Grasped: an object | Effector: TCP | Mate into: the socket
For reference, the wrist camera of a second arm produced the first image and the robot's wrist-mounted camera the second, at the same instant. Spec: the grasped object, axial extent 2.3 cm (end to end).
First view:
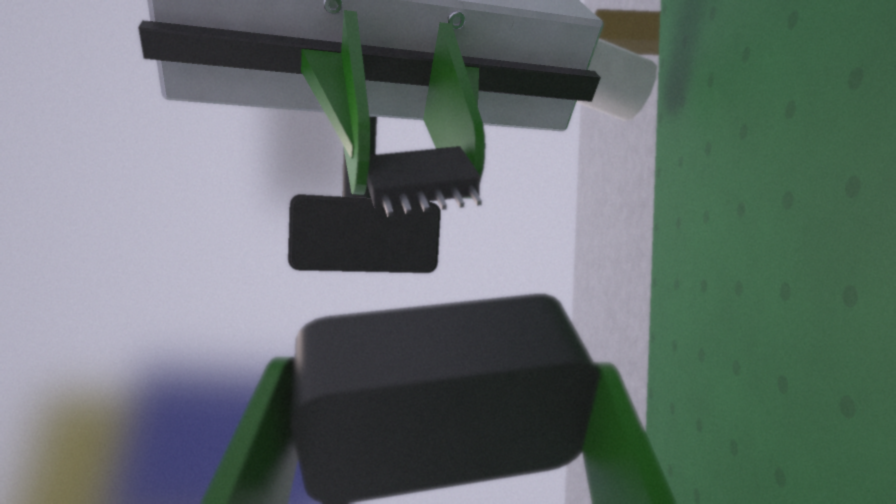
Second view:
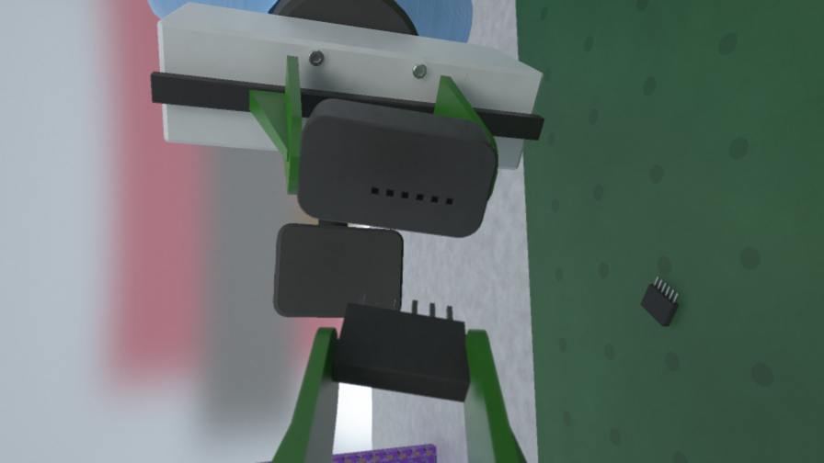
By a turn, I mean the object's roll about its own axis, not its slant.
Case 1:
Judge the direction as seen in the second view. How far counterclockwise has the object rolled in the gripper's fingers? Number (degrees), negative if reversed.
-9
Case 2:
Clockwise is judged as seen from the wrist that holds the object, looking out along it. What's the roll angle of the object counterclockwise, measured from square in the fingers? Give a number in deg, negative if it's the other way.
-9
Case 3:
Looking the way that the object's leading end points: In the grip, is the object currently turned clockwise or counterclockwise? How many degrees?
clockwise, 9°
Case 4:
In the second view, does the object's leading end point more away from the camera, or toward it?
away
